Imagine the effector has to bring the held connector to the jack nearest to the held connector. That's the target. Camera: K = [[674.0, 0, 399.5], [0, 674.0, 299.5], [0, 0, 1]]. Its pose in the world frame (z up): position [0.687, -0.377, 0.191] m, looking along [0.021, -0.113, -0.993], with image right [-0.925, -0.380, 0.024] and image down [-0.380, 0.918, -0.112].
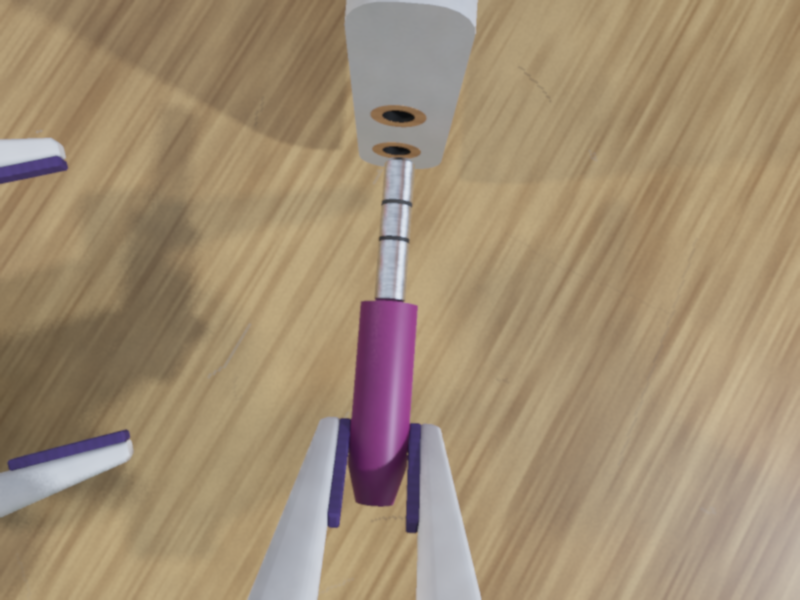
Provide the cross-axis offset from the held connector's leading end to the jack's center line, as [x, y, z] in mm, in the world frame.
[1.0, 0.3, 0.0]
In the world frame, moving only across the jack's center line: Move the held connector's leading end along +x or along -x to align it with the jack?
+x
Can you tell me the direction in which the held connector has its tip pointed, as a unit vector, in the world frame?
[0.31, -0.95, 0.00]
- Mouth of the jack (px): (398,116)
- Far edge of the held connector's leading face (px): (399,163)
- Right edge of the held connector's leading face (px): (410,161)
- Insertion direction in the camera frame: [0.07, -0.99, 0.11]
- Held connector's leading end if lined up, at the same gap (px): (395,160)
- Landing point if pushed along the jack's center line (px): (403,116)
